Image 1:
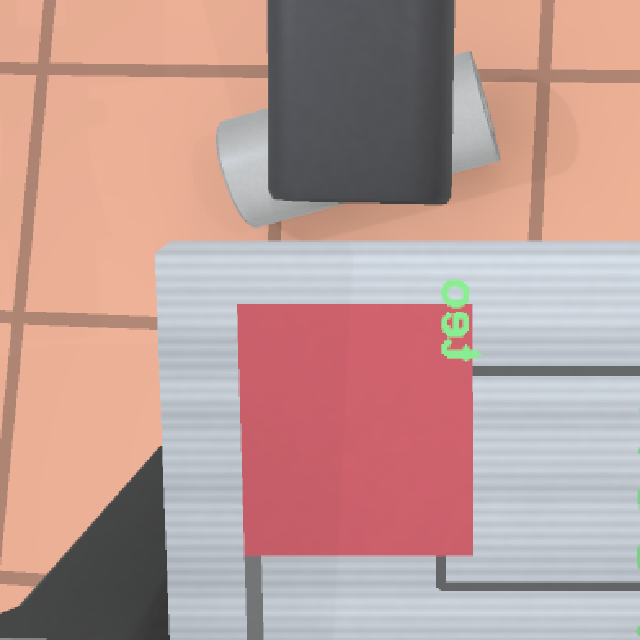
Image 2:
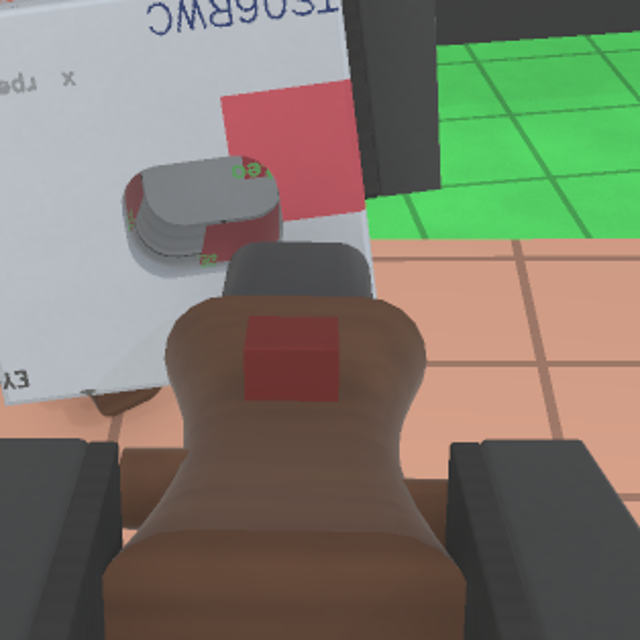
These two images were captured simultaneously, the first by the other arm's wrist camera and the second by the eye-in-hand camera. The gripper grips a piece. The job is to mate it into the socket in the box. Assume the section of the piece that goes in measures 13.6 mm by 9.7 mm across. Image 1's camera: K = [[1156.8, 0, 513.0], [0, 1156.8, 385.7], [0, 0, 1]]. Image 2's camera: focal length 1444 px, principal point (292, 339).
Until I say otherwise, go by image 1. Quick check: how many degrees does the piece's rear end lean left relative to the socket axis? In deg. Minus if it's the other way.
-1

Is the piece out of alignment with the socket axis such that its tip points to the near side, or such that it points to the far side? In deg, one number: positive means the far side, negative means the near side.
0

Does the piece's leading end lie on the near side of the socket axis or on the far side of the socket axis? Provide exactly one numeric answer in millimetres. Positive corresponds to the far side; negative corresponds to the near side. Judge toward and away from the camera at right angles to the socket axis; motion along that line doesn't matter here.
8

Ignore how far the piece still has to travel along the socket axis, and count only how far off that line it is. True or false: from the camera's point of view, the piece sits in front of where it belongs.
False

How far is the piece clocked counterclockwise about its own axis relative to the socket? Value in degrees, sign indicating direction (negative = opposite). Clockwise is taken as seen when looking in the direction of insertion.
-8

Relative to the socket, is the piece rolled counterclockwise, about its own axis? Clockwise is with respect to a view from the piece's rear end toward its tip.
No
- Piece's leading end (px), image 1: (361, 201)
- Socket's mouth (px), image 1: (463, 240)
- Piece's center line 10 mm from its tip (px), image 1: (362, 70)
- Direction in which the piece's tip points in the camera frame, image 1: [-0.02, 0.99, 0.13]
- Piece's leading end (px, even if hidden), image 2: (298, 288)
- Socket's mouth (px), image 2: (202, 217)
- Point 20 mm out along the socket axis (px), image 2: (189, 283)
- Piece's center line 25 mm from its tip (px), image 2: (294, 388)
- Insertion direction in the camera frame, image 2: [0.00, -0.35, 0.94]
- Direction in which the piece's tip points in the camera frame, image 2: [0.02, -0.35, 0.94]
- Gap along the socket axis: 3 mm
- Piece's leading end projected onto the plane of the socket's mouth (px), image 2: (298, 278)
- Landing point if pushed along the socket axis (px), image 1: (362, 240)
